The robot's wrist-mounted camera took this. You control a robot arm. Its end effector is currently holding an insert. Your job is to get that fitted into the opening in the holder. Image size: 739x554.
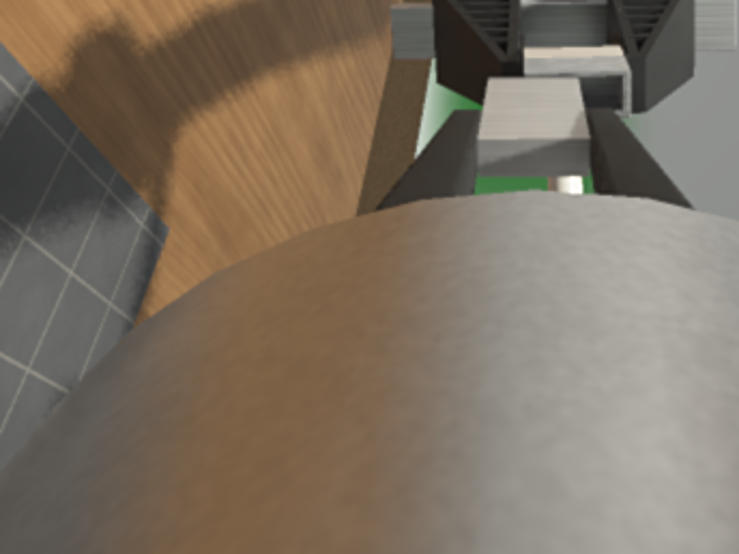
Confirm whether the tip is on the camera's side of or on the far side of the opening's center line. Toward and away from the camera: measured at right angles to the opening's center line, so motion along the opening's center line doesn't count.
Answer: Camera's side

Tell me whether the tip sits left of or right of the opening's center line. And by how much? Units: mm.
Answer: Left, 11 mm

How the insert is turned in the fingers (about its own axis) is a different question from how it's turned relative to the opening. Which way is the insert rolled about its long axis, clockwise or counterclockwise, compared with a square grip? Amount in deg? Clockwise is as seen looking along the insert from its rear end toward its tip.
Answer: 0 deg

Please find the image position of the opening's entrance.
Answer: (577, 95)

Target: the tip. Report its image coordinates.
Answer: (533, 93)

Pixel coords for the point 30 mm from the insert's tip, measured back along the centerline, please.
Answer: (533, 140)

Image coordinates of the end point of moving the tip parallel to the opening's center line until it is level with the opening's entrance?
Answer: (533, 88)

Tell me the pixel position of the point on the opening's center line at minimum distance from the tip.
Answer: (578, 101)

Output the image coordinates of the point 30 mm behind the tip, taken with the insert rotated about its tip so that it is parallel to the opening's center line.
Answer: (533, 140)
